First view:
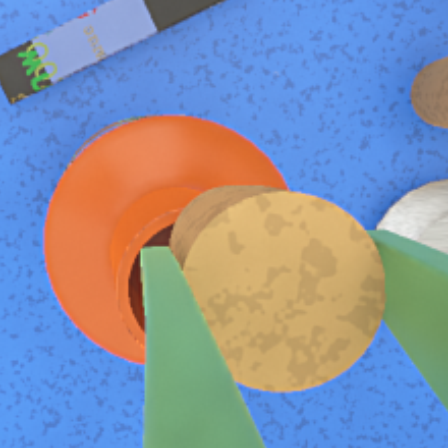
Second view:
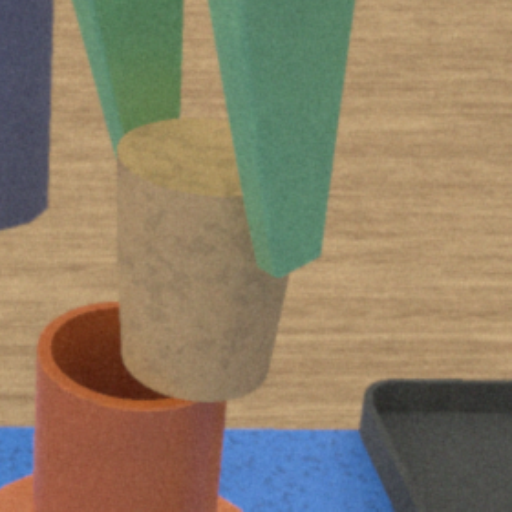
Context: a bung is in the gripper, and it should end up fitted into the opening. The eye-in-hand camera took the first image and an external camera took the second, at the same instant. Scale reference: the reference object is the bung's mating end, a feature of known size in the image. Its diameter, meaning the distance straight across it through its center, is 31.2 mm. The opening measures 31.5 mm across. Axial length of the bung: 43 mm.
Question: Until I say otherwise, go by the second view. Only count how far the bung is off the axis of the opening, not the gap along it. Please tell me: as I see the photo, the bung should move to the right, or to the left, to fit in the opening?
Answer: To the left
